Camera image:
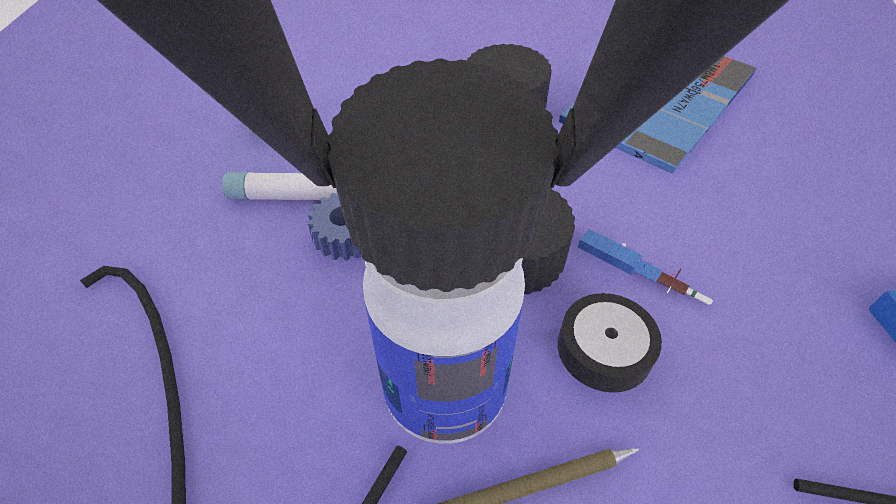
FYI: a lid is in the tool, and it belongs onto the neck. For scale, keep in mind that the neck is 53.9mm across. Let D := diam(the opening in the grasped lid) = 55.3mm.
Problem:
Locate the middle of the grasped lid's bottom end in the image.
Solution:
[443, 205]
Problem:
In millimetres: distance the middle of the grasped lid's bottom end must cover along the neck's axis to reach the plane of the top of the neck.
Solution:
18 mm
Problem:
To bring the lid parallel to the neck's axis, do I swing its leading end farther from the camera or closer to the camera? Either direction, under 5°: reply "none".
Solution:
Closer
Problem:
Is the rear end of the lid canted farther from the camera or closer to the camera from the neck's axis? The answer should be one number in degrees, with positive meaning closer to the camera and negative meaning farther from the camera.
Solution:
7.5
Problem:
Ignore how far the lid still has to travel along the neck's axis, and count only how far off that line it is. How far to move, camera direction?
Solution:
3 mm away from the camera.
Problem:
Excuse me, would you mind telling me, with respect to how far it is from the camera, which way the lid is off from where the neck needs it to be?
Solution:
Too near the camera
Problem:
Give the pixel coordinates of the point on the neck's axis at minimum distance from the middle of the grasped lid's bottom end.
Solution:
[442, 197]
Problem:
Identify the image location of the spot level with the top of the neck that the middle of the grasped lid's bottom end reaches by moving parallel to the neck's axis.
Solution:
[443, 242]
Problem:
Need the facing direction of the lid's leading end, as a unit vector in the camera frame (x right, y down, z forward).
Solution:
[0.00, 0.52, 0.85]
